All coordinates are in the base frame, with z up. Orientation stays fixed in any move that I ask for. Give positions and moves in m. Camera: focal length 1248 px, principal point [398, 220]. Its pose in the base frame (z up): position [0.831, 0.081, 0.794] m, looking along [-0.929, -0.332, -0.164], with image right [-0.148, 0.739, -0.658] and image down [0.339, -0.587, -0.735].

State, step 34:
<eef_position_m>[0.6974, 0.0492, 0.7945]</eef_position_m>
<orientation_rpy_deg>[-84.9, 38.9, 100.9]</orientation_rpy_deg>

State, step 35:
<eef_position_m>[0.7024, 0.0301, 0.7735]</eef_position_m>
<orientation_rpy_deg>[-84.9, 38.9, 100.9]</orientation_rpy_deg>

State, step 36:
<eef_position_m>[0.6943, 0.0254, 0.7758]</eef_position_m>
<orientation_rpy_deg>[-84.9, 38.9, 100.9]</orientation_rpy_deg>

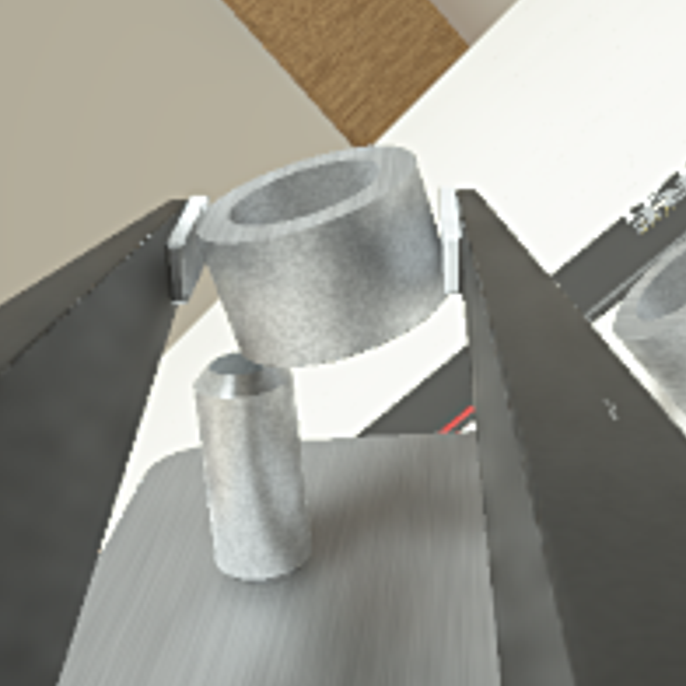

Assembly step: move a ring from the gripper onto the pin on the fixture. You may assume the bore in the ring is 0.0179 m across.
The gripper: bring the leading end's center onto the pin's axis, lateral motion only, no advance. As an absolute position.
[0.6962, 0.0153, 0.7835]
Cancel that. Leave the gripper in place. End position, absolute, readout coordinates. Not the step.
[0.6943, 0.0254, 0.7758]
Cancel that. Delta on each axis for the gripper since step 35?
[-0.0081, -0.0047, 0.0023]
